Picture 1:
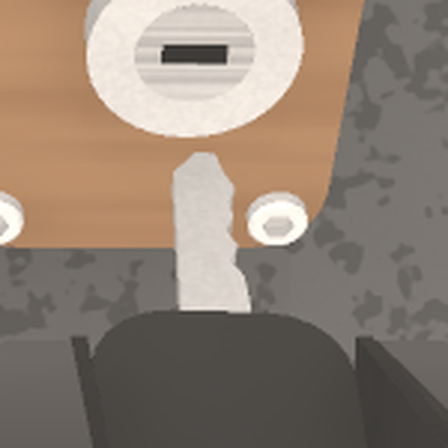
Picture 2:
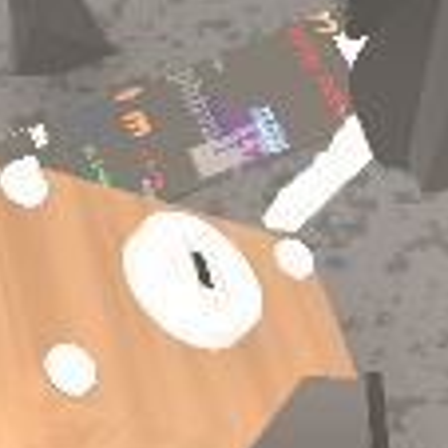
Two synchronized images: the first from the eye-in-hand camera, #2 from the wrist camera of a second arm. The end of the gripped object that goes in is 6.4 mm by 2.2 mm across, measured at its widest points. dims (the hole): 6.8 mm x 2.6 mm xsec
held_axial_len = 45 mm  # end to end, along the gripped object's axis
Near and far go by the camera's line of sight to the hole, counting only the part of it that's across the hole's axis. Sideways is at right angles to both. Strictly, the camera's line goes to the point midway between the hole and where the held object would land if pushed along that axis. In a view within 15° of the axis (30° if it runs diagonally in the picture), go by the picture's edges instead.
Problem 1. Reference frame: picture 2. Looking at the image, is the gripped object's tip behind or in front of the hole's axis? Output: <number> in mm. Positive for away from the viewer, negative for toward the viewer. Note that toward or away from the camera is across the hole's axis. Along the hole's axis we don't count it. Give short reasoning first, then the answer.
Picture 2: tip at (271, 224), hole at (202, 269)
Picture 1: tip at (203, 161), hole at (194, 54)
Let g be the gap along the axis, d the offset away from picture 2's camera, and s the offset to the right in picture 2
s ≈ 2.8 mm
In picture 2 it looks 11.6 mm out along the axis: 0.84 g + 0.55 d = 11.6
In picture 1 it looks -0.6 mm across the axis (right is positive): 0.54 d - 0.84 s = -0.6
Solving: g = 11.7 mm, d = 3.2 mm
Answer: 3.2

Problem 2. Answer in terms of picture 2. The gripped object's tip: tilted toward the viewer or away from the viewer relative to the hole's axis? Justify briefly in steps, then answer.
If it were straight, the gripped object would be seen about 60° from end-on
It's seen about 58° from end-on
Its tail end leans 60 - 58 = 2° toward the viewer, so its tip points away from the viewer
Answer: away

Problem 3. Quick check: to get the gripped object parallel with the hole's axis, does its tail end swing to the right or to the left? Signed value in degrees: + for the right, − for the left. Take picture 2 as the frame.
-1
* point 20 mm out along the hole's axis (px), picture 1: (212, 184)
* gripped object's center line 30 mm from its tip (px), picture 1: (221, 389)
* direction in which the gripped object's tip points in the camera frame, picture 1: [0.02, -0.69, 0.73]
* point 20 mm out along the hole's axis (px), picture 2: (284, 183)
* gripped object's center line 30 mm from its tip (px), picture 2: (405, 94)
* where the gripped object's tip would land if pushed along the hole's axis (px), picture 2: (223, 274)
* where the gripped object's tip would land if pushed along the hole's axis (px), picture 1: (193, 87)

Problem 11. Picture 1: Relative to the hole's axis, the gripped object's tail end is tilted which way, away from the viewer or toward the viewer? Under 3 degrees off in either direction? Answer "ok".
ok
